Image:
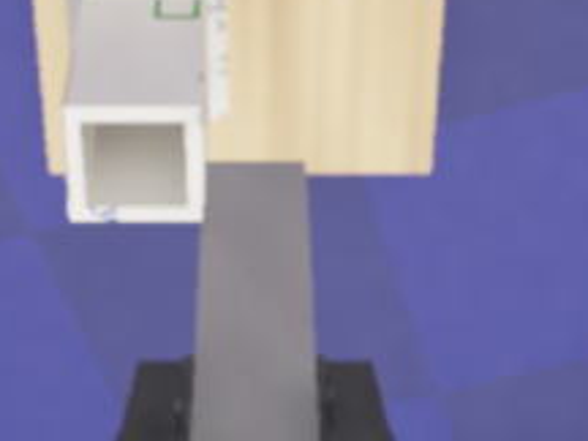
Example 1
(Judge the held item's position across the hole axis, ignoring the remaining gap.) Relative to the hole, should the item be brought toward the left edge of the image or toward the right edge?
It should be brought toward the left edge.
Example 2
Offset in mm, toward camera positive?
3.9 mm
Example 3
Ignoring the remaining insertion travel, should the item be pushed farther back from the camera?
Yes.
